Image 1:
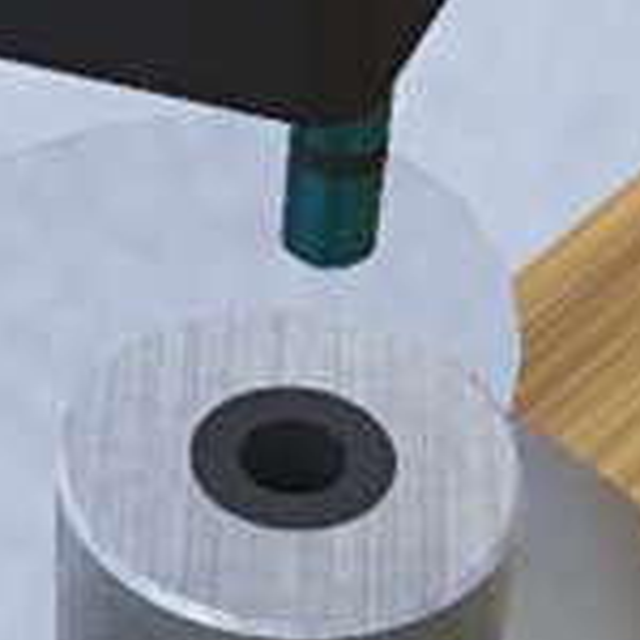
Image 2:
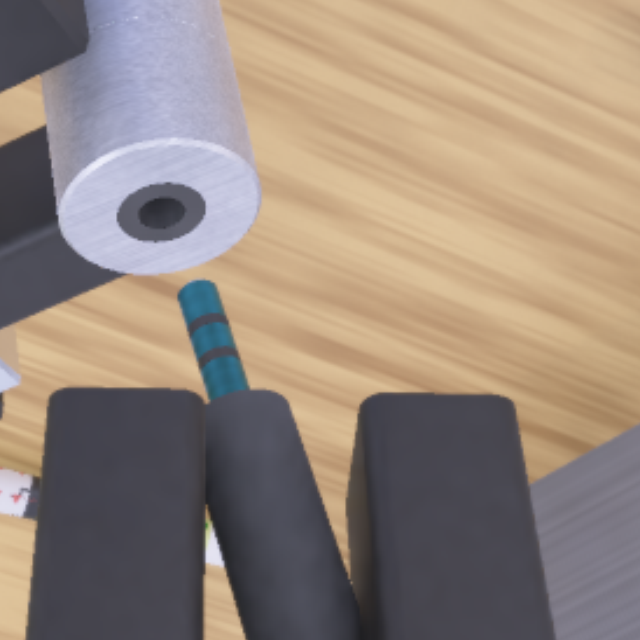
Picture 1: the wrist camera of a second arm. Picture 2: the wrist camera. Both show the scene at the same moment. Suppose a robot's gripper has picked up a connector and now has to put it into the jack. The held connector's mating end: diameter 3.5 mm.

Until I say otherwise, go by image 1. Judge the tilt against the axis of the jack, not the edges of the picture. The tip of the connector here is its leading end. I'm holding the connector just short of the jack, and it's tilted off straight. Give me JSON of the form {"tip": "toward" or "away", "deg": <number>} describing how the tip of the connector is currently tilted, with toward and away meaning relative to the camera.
{"tip": "toward", "deg": 5.7}
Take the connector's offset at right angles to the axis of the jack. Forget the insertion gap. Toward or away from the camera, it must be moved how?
Toward the camera
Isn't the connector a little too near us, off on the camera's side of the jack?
No
